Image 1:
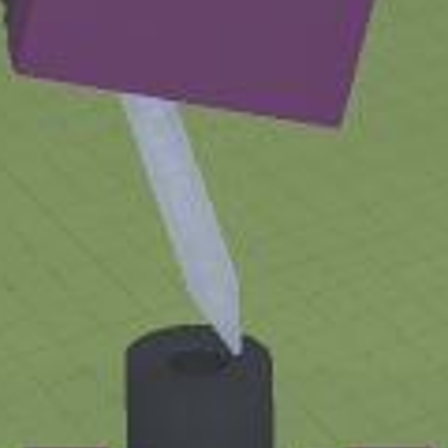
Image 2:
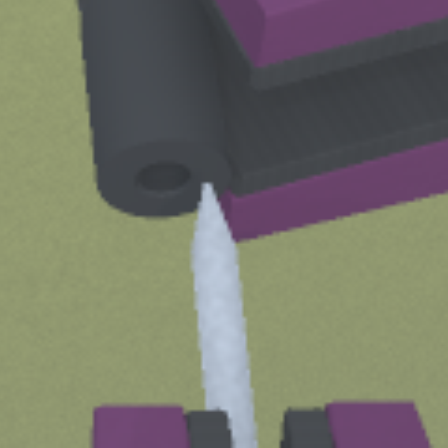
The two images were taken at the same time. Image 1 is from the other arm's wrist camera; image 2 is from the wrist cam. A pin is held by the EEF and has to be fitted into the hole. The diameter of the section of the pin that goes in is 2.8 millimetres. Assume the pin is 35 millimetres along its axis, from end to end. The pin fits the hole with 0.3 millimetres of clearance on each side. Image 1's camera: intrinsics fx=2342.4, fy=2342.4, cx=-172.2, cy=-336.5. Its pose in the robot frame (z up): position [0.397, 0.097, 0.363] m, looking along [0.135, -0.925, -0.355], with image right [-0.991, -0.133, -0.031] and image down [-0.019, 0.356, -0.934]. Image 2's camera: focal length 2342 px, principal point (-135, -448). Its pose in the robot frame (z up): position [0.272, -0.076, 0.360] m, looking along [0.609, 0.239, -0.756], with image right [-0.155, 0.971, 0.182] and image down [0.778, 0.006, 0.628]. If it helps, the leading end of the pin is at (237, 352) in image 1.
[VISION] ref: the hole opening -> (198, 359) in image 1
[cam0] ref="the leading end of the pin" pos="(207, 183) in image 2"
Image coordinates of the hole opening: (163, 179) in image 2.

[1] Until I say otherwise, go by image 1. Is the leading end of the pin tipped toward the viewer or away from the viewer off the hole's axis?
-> away

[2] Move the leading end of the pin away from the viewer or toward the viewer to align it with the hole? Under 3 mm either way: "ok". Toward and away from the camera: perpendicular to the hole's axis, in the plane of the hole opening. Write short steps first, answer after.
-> Image 1: leading end at (237, 352), hole at (198, 359)
Image 2: leading end at (207, 183), hole at (163, 179)
Let g be the gap along the axis, d the offset away from image 1's camera, and s the offset to the right in image 1
s ≈ 2.3 mm
In image 1 it looks 0.4 mm out along the axis: 0.88 g + 0.47 d = 0.4
In image 2 it looks 2.7 mm across the axis (right is positive): -0.95 d + 0.32 s = 2.7
Solving: g = 1.6 mm, d = -2.1 mm
Final answer: ok

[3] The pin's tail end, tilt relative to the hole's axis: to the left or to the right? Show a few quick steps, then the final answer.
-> Leading end at (237, 352)
10 mm back along its center line: (184, 203)
If it were straight, that would be at (233, 193)
The difference has a component of 49.7 px to the left
At about 17.49 px/mm, that's 49.7 / 17.49 = 2.8 mm
Its tail end leans asin(2.8 / 10) = 16° that way, so its leading end points to the right
Final answer: left

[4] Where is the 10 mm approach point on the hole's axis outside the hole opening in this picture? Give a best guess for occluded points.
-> (194, 203)

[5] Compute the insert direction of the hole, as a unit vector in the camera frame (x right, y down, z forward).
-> [0.05, 0.98, 0.19]

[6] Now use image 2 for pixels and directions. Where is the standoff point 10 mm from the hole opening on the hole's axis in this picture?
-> (182, 317)

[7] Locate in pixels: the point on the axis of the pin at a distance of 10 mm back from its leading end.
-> (223, 343)

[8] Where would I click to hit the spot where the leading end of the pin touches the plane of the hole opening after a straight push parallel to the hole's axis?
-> (203, 162)

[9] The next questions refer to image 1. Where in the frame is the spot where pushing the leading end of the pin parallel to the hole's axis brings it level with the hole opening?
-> (237, 377)
